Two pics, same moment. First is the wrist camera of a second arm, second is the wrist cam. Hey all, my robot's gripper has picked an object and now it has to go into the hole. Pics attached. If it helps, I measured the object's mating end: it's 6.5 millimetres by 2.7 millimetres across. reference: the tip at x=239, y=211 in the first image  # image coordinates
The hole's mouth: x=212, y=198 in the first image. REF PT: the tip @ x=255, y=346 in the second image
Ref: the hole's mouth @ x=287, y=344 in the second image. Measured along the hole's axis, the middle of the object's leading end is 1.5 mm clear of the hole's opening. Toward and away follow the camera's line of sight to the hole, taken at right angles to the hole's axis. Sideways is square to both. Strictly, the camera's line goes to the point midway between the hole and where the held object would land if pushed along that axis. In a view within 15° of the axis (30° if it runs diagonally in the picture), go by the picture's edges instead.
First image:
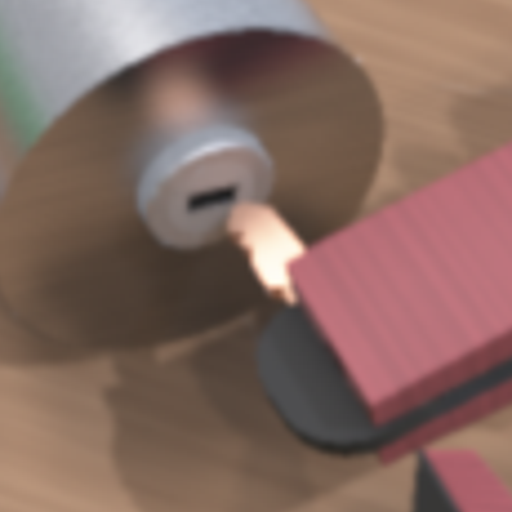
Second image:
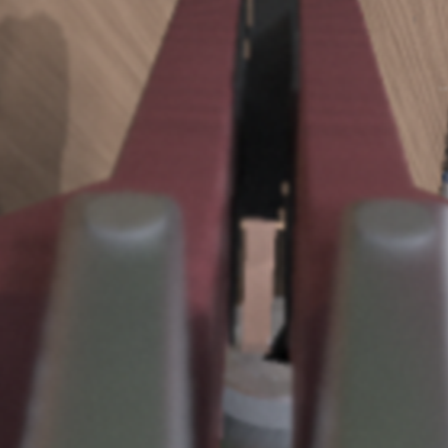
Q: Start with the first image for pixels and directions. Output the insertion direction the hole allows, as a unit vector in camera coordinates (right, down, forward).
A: [-0.37, -0.75, 0.54]
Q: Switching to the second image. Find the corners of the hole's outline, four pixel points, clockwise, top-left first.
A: x=283, y=323, x=313, y=329, x=292, y=367, x=261, y=360
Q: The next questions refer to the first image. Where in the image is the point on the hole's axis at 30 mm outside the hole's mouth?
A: x=313, y=363
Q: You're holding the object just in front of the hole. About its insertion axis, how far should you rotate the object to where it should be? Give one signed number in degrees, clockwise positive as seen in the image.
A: +18°
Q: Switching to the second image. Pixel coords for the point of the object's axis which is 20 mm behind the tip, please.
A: x=263, y=179
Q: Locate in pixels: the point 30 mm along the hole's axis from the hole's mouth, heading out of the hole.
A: x=296, y=82
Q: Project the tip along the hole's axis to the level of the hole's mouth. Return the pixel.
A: x=255, y=358
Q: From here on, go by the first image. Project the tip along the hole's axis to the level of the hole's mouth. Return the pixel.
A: x=234, y=204
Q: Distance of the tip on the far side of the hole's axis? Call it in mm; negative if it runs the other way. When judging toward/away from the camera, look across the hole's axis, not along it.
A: 3.7
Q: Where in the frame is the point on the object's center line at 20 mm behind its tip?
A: x=315, y=311
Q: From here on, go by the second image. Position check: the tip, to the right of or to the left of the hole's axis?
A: Left
